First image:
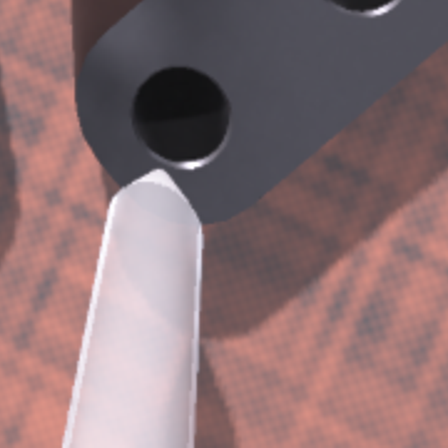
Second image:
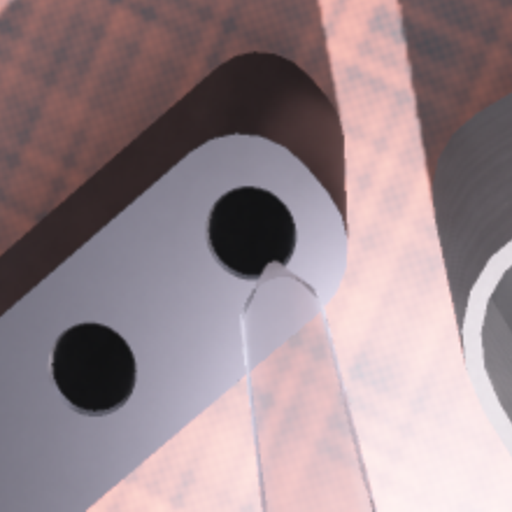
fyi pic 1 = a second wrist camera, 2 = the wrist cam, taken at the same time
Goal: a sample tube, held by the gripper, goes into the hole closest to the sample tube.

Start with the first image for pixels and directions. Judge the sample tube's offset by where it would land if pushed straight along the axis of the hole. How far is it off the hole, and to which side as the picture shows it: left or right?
4.5 mm to the left
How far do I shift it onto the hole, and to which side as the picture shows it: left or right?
4.5 mm to the right
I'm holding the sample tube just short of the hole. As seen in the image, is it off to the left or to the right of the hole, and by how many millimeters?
To the left, 4.5 mm
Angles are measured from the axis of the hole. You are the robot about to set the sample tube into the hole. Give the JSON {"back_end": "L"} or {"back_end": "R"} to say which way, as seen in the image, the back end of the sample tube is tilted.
{"back_end": "L"}
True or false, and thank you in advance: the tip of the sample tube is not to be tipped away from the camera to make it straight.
True
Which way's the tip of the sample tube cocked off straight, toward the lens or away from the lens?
Away
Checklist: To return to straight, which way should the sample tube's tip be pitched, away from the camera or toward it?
The tip should be pitched 2.5° toward the camera.
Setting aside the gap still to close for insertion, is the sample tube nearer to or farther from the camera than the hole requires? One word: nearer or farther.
farther
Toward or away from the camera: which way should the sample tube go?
Toward the camera
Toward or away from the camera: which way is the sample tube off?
Away from the camera
